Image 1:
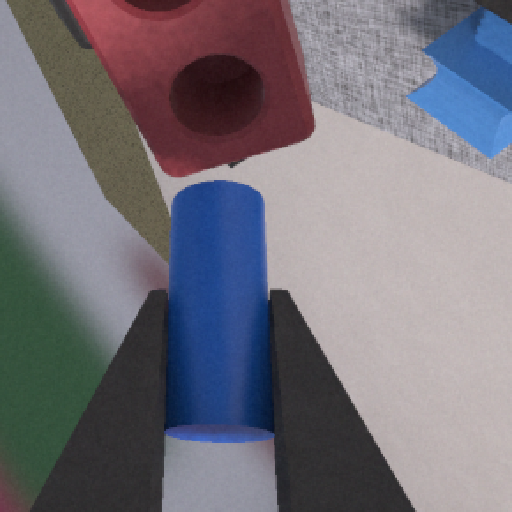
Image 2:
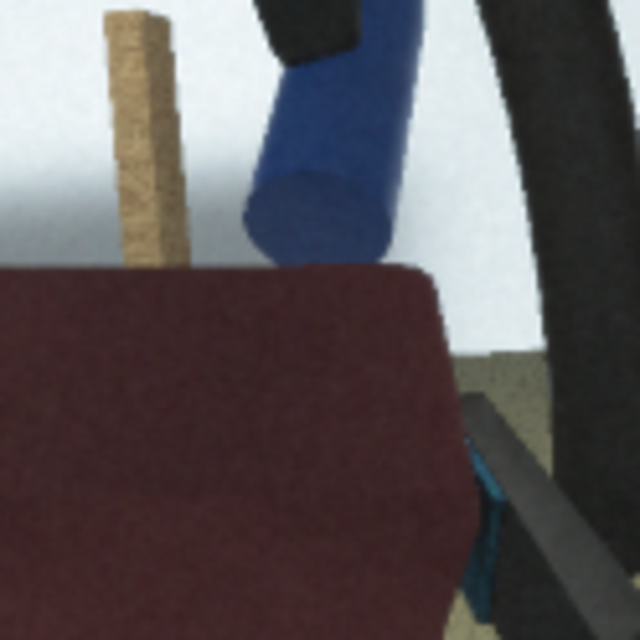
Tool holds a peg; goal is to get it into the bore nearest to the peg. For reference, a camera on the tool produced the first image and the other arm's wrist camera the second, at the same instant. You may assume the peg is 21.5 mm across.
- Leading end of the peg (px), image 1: [217, 205]
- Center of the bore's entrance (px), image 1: [216, 101]
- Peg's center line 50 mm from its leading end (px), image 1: [218, 423]
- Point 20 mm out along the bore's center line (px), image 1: [217, 154]
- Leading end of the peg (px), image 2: [317, 226]
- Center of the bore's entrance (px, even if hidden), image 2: [250, 378]
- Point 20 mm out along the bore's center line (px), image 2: [243, 270]
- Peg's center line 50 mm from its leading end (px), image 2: [362, 14]
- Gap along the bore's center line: 25.0 mm
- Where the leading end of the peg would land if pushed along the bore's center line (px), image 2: [334, 358]
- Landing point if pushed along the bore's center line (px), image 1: [217, 138]
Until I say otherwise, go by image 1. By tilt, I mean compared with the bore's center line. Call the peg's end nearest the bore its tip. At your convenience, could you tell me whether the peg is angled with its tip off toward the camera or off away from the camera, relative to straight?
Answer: Toward
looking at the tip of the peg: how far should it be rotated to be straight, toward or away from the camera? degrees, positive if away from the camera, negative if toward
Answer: +14°
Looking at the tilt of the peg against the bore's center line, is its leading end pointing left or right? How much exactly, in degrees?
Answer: 0 deg
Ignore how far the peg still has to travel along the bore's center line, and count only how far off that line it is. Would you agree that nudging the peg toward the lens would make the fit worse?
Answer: No
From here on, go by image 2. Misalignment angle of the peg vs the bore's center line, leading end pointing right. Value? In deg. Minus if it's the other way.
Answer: -14
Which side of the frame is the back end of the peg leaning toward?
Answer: Right
